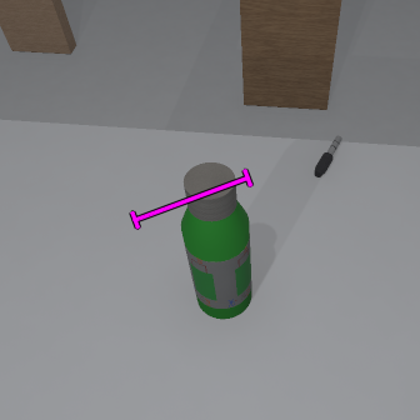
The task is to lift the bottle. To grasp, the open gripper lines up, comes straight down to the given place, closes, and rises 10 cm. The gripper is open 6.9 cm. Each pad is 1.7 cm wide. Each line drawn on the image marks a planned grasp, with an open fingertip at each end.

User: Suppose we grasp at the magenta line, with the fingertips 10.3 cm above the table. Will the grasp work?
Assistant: Yes.
